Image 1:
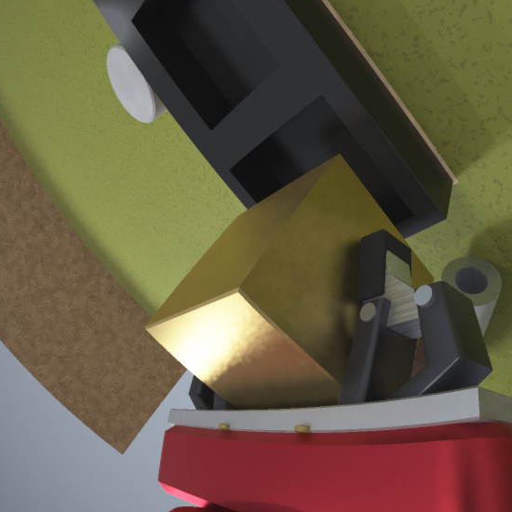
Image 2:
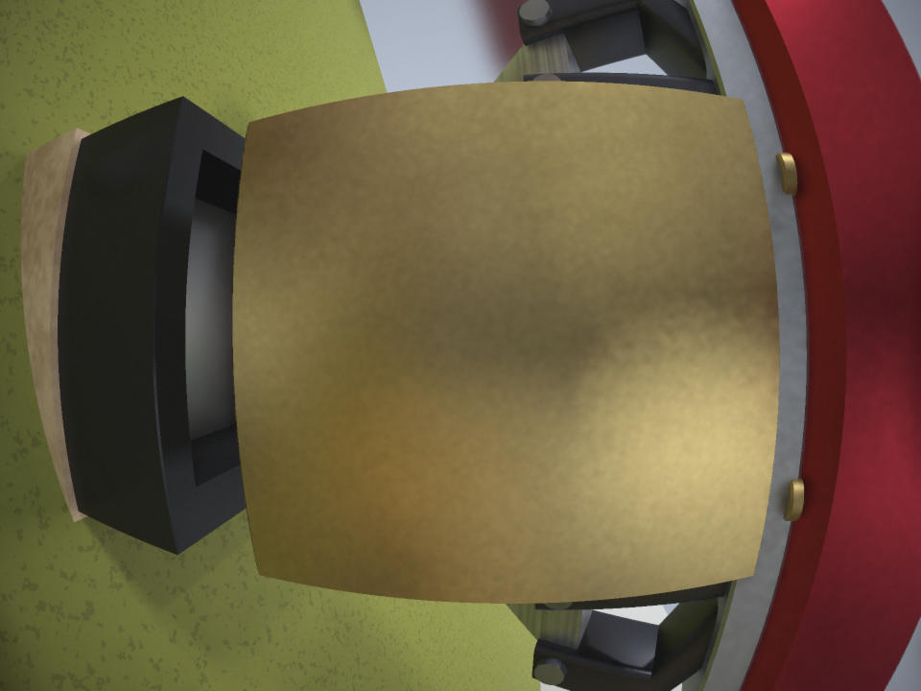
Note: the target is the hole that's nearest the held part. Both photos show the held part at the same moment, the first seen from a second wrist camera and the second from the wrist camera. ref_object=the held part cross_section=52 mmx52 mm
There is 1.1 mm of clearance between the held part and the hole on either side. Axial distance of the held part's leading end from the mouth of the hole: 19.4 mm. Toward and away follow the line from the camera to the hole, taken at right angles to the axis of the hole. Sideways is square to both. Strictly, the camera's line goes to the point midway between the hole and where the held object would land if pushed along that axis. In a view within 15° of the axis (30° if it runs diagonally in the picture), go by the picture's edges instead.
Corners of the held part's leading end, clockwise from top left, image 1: [240, 215], [340, 154], [432, 276], [325, 310]
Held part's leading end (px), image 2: [327, 346]
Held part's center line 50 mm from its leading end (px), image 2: [646, 339]
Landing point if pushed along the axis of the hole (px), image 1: [347, 215]
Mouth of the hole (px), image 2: [272, 319]
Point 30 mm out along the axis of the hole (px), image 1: [281, 237]
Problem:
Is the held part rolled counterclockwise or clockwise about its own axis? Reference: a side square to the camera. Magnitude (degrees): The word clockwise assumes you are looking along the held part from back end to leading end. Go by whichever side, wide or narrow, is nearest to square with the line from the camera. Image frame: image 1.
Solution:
Clockwise, 27°
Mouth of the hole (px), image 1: [315, 191]
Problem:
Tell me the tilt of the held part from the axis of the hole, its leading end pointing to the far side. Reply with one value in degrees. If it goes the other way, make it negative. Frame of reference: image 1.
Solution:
-3
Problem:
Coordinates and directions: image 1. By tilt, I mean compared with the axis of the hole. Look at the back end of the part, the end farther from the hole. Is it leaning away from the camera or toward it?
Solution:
Away
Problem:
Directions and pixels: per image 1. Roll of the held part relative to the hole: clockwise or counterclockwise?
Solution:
Clockwise
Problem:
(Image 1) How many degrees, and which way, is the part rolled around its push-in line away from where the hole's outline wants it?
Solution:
2° clockwise.
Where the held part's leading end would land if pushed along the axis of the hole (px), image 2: [231, 343]
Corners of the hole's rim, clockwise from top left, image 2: [202, 149], [329, 221], [324, 420], [195, 487]
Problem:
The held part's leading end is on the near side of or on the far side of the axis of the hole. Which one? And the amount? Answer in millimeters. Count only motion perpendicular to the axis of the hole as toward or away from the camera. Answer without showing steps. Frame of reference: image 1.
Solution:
Far side, 1 mm
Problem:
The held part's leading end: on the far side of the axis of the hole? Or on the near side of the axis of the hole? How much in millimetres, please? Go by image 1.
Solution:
Far side, 1 mm
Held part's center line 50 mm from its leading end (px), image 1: [266, 362]
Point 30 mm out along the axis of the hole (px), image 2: [411, 321]
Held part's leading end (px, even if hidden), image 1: [330, 245]
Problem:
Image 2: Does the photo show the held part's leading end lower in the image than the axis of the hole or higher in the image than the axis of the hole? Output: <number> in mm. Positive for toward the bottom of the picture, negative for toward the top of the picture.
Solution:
5
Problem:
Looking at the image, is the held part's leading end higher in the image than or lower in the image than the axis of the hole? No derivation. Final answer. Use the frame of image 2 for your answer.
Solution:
Lower
